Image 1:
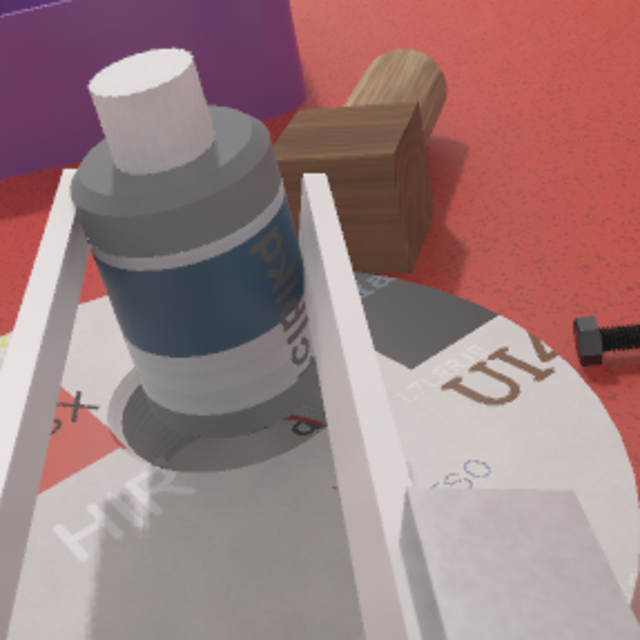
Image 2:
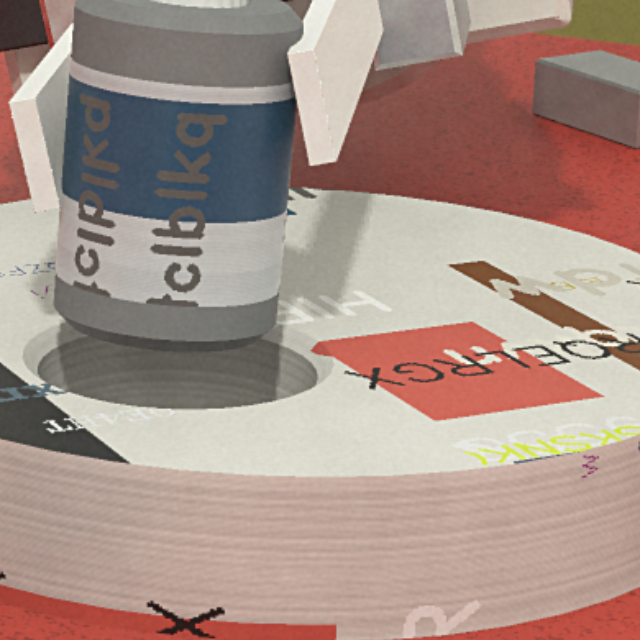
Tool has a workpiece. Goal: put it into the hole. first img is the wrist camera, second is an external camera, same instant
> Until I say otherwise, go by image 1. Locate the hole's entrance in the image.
(227, 389)
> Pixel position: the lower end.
(239, 381)
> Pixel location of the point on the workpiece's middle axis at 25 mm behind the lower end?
(198, 254)
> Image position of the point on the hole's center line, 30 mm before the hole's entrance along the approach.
(187, 230)
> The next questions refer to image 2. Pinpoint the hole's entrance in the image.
(178, 357)
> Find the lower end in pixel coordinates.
(163, 326)
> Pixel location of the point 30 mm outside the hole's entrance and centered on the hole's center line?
(184, 135)
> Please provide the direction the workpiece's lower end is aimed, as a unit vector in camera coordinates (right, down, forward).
[-0.09, 0.94, 0.32]
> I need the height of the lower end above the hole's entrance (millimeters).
3.1
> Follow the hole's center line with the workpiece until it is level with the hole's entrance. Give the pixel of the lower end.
(163, 348)
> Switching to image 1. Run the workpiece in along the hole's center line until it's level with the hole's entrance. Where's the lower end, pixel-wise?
(243, 397)
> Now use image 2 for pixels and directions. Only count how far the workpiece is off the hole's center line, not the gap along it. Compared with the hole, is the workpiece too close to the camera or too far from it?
Too far
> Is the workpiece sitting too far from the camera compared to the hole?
Yes
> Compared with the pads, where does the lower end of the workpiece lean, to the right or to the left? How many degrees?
16 degrees left
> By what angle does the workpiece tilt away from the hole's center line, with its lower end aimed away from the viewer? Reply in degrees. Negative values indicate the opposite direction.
-4
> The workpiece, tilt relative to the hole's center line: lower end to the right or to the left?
left
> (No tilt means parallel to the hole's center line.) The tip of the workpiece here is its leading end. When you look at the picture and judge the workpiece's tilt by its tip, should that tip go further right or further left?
The tip should go further right.
